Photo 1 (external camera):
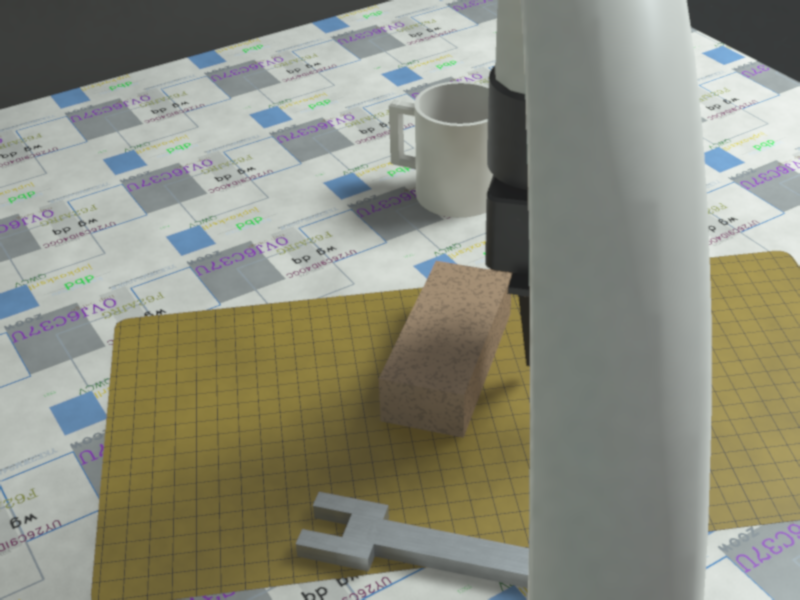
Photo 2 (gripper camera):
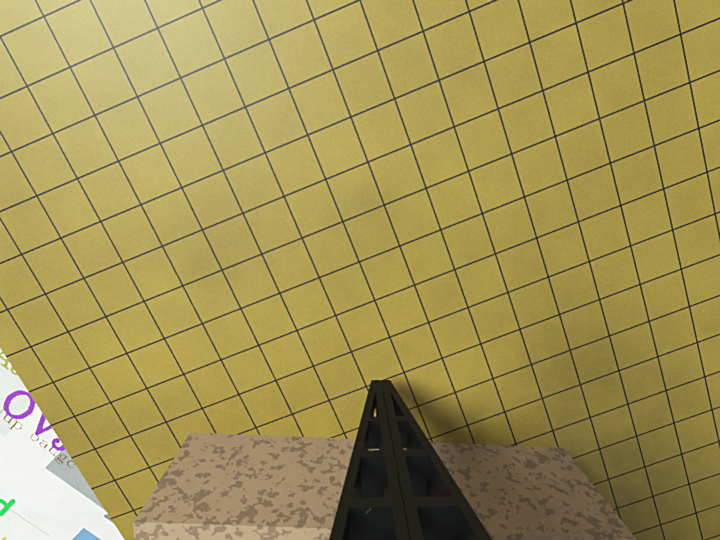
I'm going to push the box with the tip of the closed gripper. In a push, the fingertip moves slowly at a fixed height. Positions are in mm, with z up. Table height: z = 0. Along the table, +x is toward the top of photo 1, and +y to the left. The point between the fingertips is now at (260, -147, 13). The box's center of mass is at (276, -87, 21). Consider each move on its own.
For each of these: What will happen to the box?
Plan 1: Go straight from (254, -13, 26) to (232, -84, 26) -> It slides, and turns counterclockwise by about 30° (seen from above).
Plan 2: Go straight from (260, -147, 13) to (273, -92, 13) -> It slides along with almost no turn.
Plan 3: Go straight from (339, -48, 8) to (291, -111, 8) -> It slides, and turns clockwise by about 35° (seen from above).
